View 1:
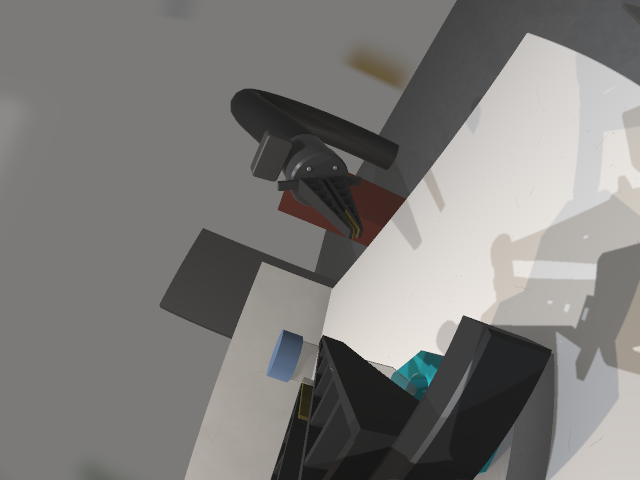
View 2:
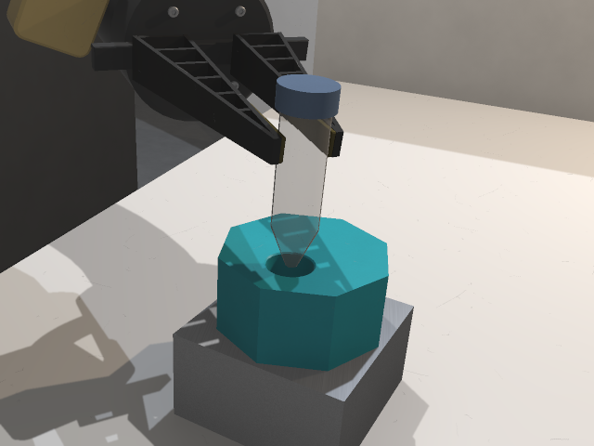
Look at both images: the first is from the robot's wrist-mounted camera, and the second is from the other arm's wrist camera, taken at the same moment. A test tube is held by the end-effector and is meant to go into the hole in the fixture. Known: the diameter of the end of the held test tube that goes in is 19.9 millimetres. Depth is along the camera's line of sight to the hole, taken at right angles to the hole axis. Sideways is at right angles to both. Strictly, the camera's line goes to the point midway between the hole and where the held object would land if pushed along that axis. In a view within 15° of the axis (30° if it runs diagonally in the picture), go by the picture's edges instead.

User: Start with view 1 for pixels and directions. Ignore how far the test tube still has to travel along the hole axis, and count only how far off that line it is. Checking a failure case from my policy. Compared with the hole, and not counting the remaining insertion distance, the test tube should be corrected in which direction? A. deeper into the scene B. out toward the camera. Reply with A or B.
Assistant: B

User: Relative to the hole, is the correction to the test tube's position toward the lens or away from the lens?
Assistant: Toward the lens

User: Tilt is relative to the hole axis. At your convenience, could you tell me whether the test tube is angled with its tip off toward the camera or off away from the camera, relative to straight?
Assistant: Toward

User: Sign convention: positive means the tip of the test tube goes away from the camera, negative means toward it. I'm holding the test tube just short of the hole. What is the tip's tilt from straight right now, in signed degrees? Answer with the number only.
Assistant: -2
